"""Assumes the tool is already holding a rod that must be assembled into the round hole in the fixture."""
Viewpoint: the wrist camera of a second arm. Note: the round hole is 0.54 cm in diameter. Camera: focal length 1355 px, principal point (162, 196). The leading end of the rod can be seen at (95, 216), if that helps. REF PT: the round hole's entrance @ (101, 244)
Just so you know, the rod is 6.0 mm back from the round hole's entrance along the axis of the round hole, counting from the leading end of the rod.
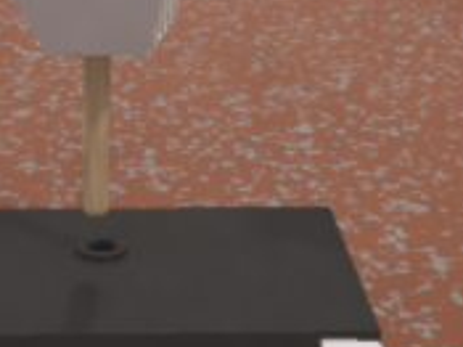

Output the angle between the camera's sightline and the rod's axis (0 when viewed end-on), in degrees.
69°
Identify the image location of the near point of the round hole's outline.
(101, 250)
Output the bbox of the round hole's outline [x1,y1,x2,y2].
[87, 238, 116, 250]
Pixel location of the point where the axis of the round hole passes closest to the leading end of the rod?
(101, 215)
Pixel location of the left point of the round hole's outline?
(87, 244)
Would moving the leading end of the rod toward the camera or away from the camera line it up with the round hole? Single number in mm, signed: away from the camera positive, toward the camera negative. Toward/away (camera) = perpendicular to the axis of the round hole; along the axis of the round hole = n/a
1
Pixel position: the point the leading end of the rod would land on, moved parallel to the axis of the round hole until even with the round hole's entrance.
(95, 246)
